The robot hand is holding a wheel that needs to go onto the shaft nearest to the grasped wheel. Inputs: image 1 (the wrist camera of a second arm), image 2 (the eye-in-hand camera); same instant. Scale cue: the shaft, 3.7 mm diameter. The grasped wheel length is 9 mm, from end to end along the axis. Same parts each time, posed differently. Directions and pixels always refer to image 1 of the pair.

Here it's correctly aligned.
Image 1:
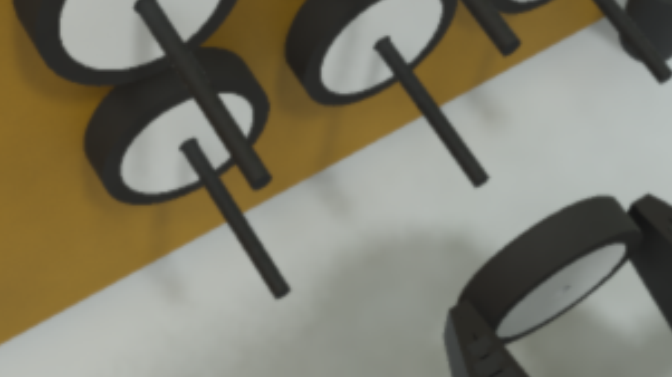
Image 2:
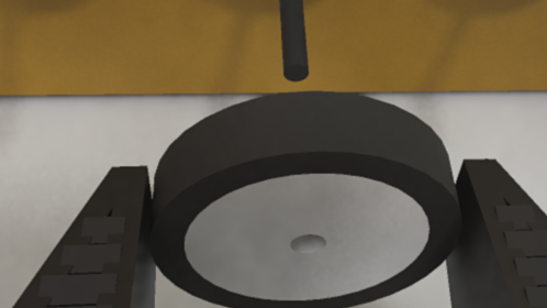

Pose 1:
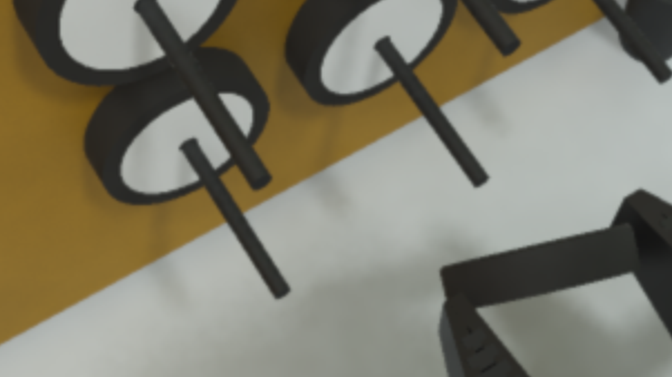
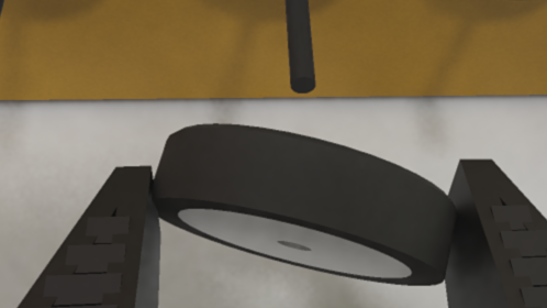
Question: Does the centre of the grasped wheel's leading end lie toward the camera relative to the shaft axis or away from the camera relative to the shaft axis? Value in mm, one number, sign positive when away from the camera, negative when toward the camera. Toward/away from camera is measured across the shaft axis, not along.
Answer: -2.6
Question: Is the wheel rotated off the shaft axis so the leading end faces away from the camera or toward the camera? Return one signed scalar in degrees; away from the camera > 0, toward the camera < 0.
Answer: -14.9
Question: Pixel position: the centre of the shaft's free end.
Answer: [481, 182]
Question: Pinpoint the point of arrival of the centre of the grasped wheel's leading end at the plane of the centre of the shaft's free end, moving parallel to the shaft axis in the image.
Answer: [483, 175]
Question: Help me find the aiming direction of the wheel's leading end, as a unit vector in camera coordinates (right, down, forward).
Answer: [-0.22, -0.97, -0.05]

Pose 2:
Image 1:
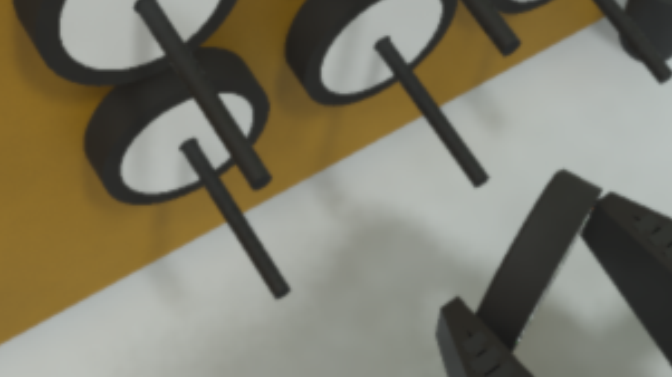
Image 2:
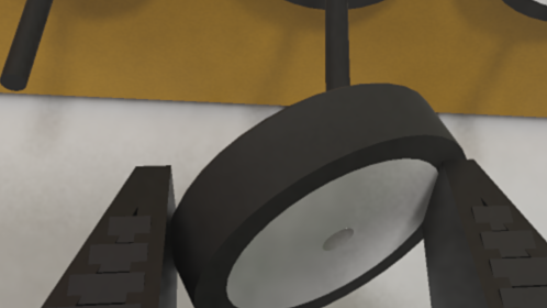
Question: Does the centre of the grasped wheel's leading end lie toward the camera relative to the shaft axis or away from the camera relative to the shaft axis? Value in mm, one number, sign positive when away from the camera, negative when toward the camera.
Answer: -4.8
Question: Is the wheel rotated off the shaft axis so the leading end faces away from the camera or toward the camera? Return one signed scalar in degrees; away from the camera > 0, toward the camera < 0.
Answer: -11.7
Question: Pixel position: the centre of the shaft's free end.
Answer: [481, 182]
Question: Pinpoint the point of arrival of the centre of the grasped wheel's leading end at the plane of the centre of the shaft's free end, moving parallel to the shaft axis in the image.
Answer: [463, 185]
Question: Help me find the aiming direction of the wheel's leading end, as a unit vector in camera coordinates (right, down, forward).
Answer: [-0.86, -0.49, 0.13]

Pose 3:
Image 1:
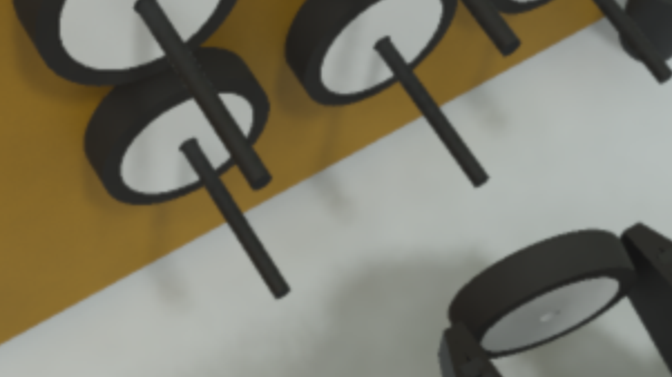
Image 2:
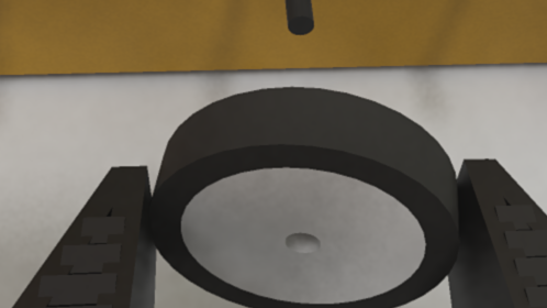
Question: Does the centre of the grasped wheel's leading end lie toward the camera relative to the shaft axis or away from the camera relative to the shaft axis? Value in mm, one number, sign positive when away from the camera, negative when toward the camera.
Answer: 8.3
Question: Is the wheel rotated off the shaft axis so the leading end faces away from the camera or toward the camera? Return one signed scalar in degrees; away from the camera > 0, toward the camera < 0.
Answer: 4.6
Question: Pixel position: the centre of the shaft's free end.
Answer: [481, 182]
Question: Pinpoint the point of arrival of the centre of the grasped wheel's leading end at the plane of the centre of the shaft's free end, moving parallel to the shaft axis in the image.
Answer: [477, 201]
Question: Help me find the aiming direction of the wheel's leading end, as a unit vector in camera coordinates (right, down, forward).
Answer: [-0.36, -0.88, 0.31]

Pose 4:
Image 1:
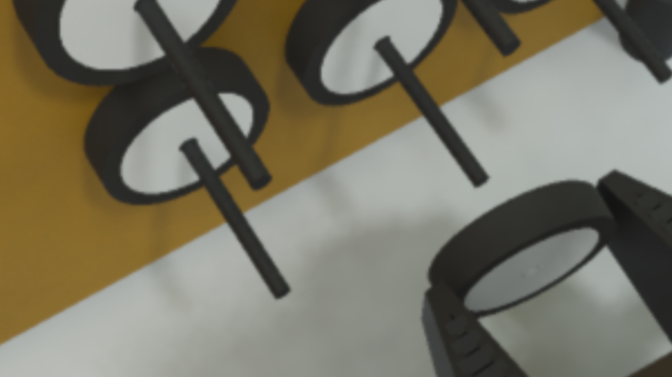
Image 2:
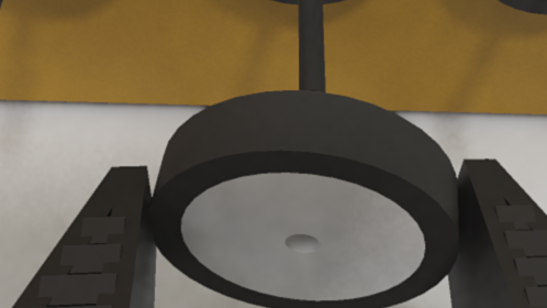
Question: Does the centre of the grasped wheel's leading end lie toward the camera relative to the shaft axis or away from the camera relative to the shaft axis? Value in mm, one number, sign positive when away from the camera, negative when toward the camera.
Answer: 3.0
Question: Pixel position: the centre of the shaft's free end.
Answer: [481, 182]
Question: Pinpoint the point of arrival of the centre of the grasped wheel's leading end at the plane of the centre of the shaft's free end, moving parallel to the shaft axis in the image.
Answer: [479, 190]
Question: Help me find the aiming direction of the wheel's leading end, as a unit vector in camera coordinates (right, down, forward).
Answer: [-0.43, -0.86, 0.28]
